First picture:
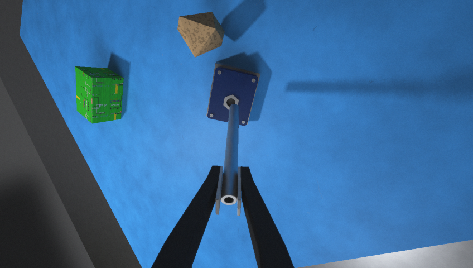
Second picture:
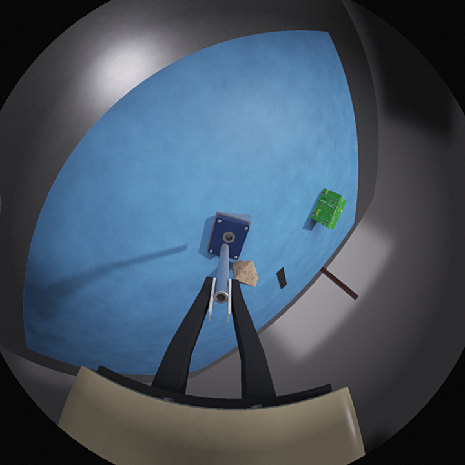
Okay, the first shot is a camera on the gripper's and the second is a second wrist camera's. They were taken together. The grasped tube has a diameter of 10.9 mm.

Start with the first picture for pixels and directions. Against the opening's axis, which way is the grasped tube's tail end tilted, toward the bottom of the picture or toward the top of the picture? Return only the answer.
Down
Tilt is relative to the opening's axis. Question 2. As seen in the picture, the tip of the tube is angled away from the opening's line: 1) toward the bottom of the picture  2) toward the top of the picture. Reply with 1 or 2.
2
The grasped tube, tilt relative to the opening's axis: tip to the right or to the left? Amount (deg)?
Right, 1°
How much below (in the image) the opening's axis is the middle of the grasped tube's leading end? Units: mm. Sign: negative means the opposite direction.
-1.1
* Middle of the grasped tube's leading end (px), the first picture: (234, 107)
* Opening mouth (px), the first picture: (230, 102)
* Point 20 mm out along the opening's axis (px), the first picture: (230, 106)
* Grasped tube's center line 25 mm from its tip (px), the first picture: (233, 119)
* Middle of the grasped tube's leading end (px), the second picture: (224, 247)
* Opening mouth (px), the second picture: (228, 237)
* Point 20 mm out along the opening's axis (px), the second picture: (228, 243)
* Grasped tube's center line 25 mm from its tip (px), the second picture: (224, 252)
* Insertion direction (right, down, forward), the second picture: [0.01, -0.41, 0.91]
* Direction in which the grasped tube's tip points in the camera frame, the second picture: [-0.01, -0.19, 0.98]
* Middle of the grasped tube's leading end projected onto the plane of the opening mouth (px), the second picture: (225, 238)
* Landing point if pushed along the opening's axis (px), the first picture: (234, 101)
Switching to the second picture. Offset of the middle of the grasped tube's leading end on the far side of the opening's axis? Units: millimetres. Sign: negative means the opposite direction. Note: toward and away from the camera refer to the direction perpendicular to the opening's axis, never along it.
1.1
